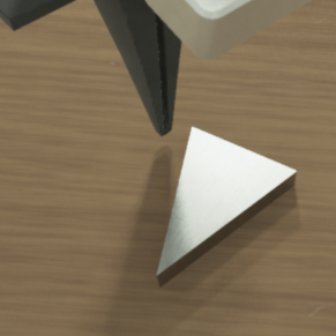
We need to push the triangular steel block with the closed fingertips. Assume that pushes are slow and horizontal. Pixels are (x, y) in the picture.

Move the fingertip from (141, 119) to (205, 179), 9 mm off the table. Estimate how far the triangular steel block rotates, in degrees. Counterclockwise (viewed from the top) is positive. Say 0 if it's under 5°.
-16
